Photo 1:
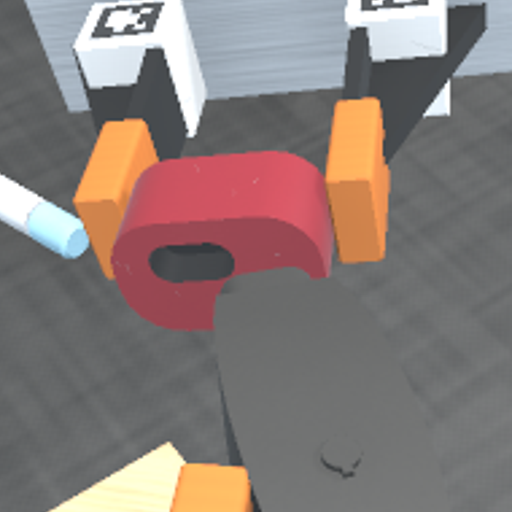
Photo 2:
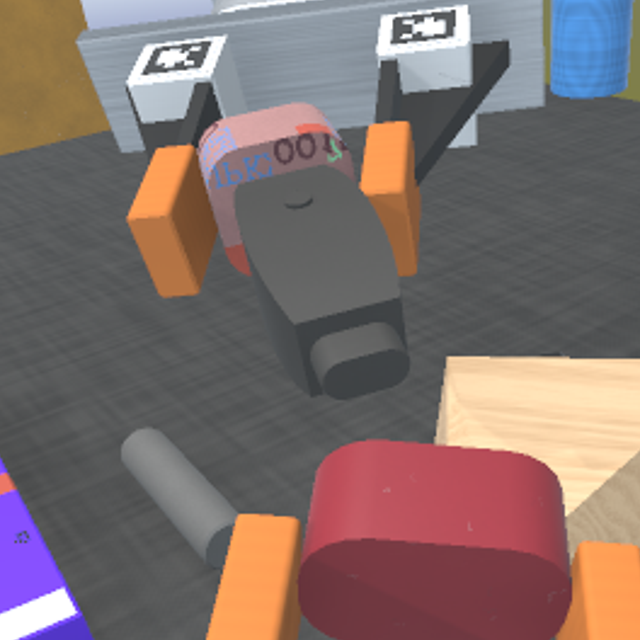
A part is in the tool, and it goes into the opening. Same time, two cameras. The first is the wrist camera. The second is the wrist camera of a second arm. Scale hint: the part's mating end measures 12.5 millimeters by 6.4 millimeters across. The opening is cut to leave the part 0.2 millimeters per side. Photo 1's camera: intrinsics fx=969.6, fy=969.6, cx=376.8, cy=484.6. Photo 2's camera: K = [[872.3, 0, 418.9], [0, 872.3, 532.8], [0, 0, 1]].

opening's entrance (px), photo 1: (191, 263)
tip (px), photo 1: (265, 288)
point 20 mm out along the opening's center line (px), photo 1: (166, 359)
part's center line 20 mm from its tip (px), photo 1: (303, 397)
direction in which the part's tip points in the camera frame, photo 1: [-0.29, -0.77, 0.57]
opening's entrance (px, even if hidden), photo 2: (466, 489)
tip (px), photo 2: (366, 375)
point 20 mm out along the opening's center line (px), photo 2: (467, 390)
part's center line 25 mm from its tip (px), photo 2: (324, 284)
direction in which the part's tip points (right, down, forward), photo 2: [0.30, 0.67, -0.68]
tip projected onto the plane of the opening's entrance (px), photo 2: (357, 446)
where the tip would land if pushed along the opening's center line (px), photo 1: (277, 222)
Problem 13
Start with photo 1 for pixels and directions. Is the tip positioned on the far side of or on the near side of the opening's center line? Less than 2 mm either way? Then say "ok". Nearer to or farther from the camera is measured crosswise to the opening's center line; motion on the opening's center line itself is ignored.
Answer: near side
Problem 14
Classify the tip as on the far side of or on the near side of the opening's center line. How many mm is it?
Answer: near side, 11.0 mm
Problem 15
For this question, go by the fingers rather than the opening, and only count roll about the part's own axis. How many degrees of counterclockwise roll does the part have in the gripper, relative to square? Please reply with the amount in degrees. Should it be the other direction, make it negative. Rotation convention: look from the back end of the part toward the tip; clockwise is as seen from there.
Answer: 2
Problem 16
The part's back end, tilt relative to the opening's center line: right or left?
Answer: right
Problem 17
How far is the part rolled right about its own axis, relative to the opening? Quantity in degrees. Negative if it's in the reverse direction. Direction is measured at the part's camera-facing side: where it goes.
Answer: 10
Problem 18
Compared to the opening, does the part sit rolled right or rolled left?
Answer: right
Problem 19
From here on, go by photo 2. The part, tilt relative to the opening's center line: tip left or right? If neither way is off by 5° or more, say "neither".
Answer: right
